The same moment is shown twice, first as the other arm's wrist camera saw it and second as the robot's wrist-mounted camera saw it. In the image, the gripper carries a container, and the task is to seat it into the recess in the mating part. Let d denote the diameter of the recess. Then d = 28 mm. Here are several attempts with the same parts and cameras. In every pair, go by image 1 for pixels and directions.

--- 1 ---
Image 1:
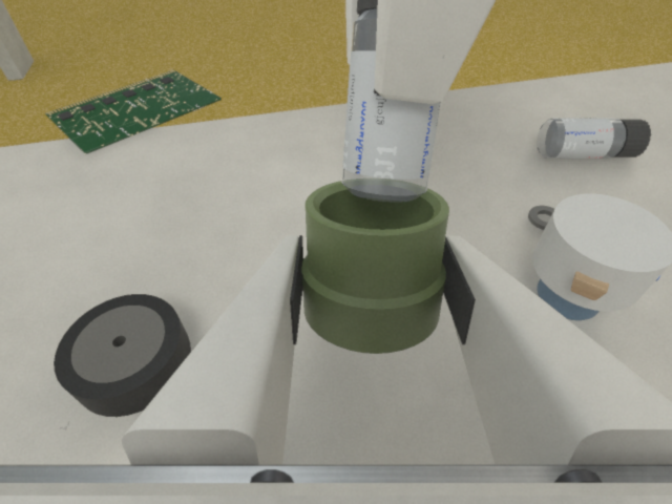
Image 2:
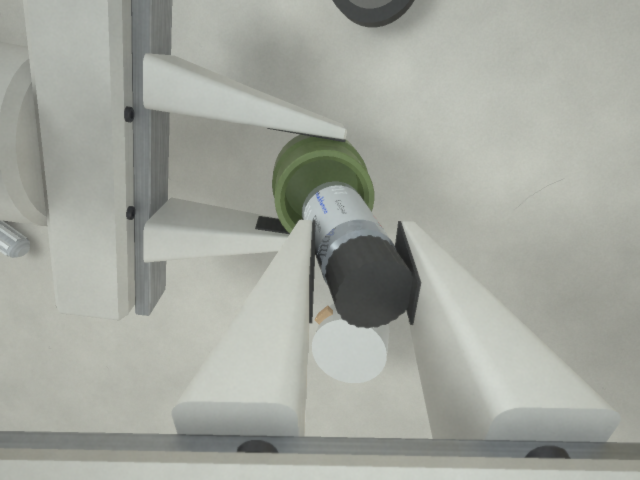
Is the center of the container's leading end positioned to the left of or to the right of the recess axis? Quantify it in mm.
1.6 mm right
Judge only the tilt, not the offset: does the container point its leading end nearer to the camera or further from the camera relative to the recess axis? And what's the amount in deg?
8° nearer
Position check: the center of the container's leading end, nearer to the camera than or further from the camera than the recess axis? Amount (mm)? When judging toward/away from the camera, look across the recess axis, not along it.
2.6 mm further

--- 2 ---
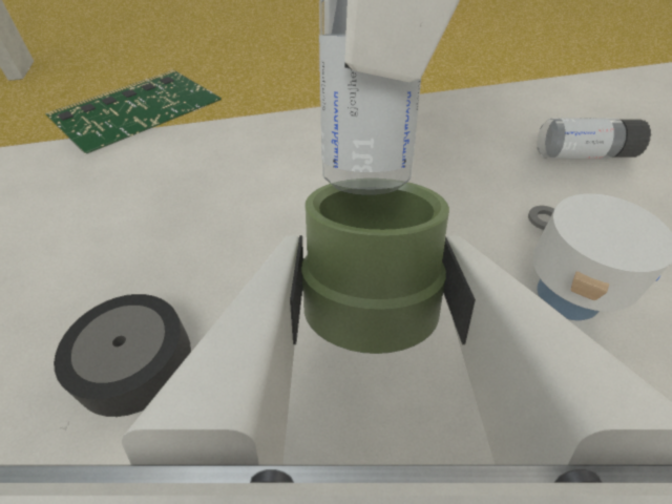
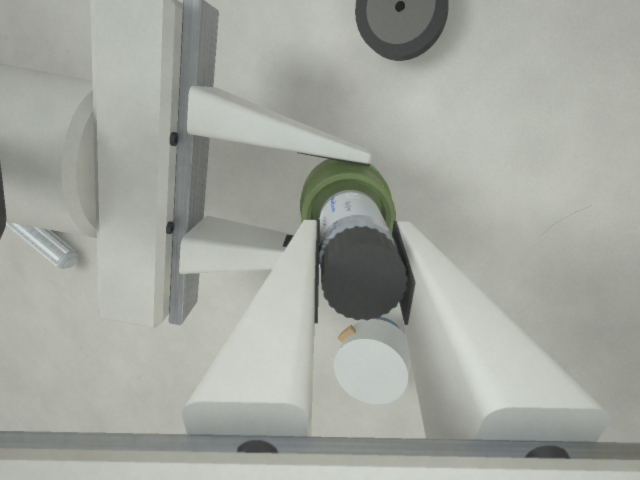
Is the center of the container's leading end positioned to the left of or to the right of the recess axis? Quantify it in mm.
2.6 mm left
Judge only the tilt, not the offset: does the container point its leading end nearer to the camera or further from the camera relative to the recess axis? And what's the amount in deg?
0°
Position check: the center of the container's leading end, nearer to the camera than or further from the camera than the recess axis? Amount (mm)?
0.8 mm nearer

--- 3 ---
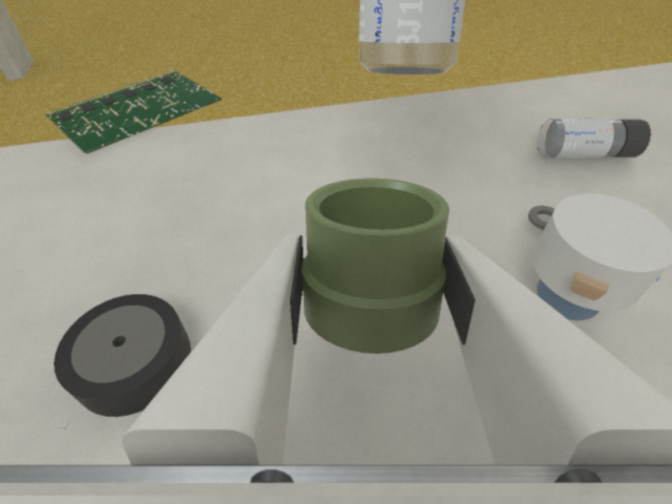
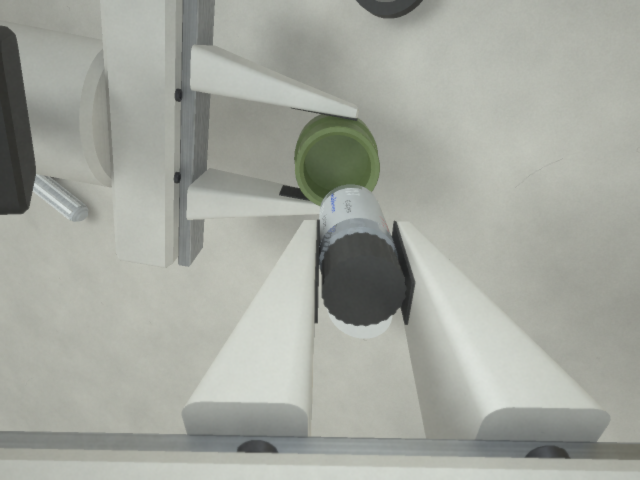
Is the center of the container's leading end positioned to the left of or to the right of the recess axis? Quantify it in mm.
5.0 mm right
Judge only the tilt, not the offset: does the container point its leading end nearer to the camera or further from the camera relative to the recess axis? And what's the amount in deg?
1° nearer
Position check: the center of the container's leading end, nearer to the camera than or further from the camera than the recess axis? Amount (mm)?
5.2 mm further

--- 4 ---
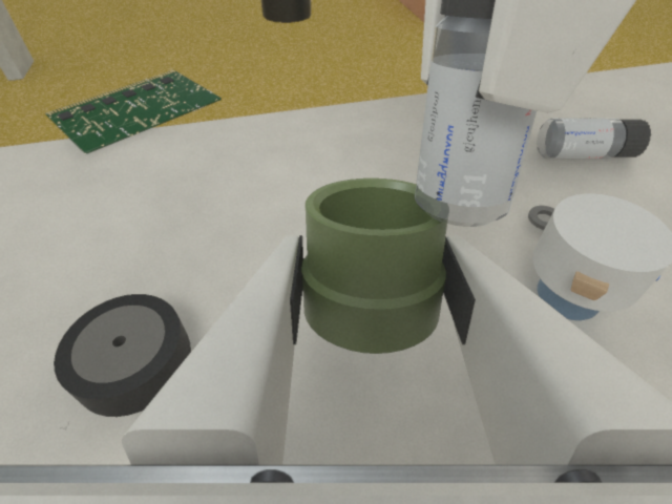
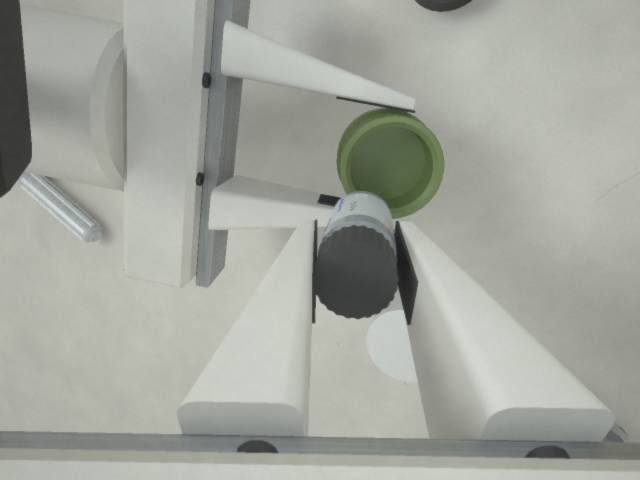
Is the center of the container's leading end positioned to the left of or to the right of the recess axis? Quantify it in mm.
19.5 mm right
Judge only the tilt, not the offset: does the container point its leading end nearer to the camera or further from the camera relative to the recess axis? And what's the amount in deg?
4° further
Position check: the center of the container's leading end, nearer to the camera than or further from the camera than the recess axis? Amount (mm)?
2.6 mm nearer

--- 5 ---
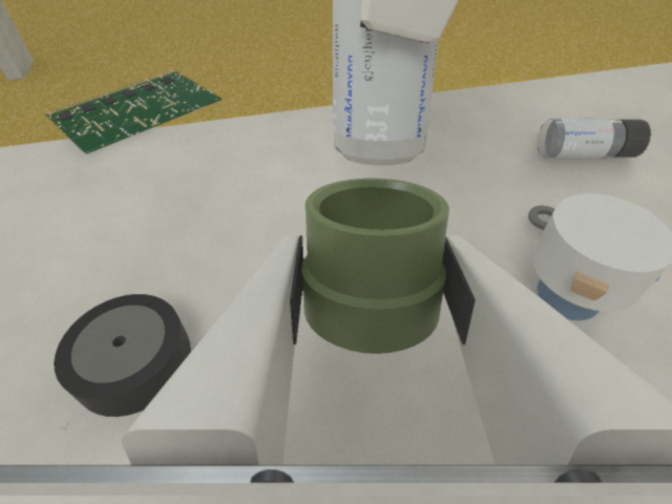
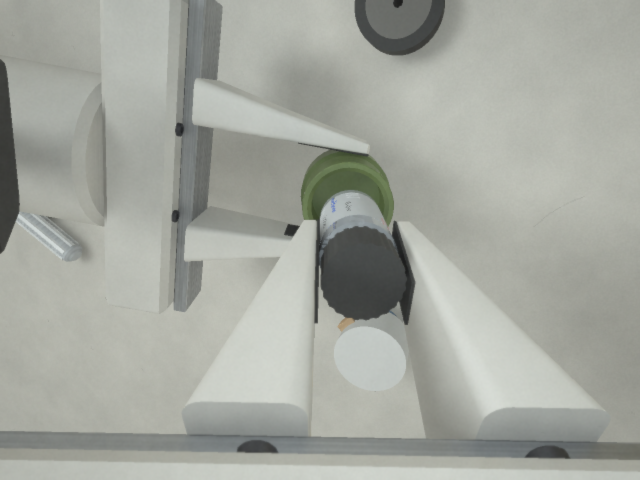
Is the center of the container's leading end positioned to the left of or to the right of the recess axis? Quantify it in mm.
0.0 mm
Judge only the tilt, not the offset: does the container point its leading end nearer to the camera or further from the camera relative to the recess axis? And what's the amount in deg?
0°
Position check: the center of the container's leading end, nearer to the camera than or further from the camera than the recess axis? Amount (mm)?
0.0 mm

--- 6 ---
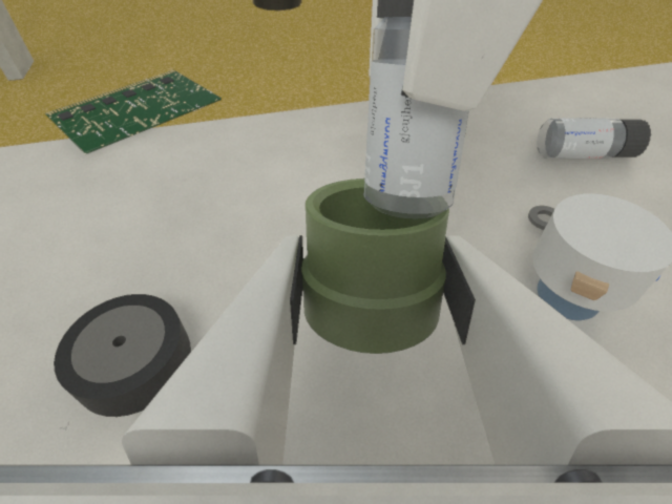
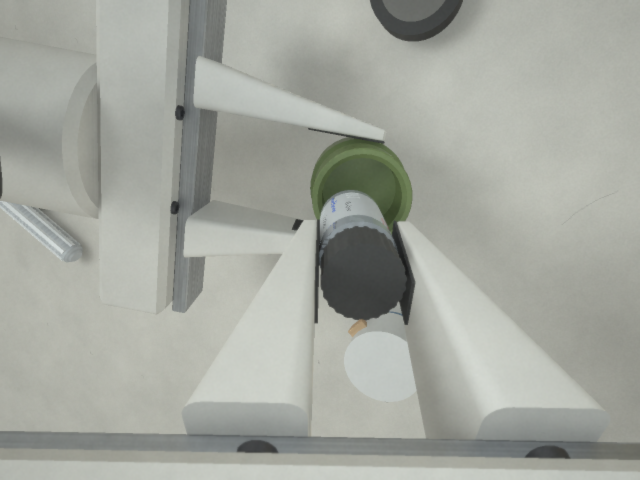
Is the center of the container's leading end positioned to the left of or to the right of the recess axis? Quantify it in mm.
7.5 mm right
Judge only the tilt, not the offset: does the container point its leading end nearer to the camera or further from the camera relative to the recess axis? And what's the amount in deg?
1° nearer
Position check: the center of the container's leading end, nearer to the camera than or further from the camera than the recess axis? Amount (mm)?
1.8 mm nearer
